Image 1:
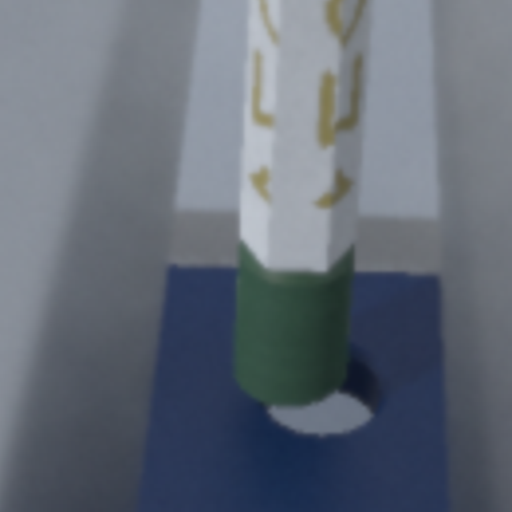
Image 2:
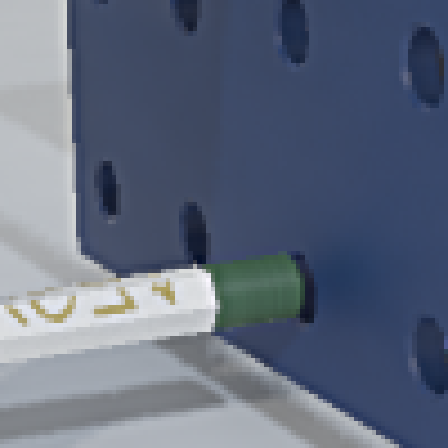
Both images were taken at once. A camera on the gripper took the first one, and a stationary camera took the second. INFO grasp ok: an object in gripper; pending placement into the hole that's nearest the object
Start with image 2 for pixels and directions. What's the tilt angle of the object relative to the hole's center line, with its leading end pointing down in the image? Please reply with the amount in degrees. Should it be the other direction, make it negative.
0

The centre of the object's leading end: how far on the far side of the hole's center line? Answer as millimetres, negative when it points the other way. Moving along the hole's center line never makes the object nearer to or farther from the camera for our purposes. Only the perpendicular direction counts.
-2.8

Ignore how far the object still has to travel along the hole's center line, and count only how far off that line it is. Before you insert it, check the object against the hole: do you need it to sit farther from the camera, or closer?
Farther

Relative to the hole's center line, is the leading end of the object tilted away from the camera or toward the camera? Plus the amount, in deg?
1 degree toward

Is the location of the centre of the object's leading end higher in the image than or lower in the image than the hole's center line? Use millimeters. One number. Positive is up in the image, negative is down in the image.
0.7

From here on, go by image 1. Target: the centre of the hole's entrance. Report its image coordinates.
(321,384)

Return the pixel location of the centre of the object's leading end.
(289,377)

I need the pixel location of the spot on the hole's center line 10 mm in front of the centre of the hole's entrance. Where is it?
(327,280)

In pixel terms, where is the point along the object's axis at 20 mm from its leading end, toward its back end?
(302,159)

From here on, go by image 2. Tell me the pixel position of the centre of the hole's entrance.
(298,289)

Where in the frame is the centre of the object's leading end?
(293,284)

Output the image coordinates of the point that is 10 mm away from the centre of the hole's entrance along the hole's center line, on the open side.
(230,299)

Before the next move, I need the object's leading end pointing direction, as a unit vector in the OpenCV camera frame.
[0.95, -0.11, 0.30]

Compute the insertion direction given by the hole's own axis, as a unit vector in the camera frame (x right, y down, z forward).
[0.94, -0.10, 0.31]

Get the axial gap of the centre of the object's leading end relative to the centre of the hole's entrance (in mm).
1.8

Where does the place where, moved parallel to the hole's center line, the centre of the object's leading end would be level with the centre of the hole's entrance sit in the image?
(306,283)

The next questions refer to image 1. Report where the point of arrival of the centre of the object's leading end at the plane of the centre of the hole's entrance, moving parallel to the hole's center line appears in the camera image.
(288,396)
